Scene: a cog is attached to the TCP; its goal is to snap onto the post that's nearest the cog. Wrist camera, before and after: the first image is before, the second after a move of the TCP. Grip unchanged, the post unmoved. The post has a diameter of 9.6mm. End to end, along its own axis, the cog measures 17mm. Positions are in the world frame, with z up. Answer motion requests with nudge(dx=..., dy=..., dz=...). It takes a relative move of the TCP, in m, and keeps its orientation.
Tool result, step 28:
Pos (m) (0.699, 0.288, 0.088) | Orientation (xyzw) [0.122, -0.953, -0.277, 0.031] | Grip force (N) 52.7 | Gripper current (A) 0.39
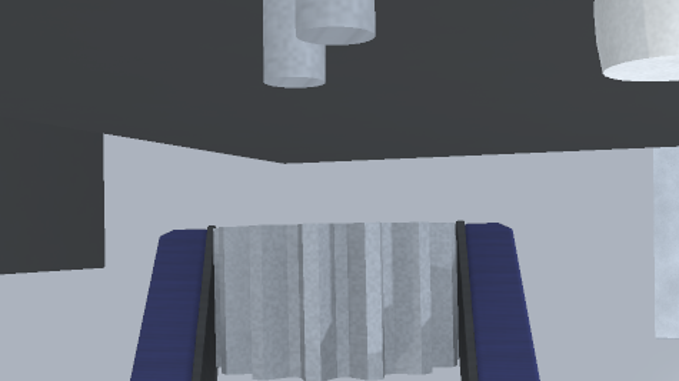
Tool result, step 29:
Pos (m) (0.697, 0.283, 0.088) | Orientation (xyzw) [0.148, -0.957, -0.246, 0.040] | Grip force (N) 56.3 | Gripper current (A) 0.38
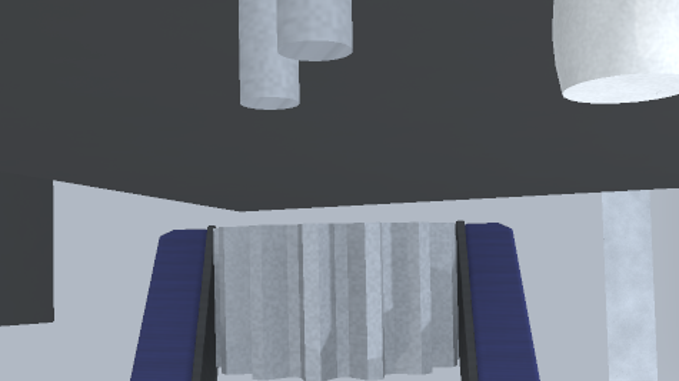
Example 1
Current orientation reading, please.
[0.148, -0.957, -0.246, 0.040]
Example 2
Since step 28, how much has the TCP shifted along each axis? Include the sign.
(-0.002, -0.005, 0.000)
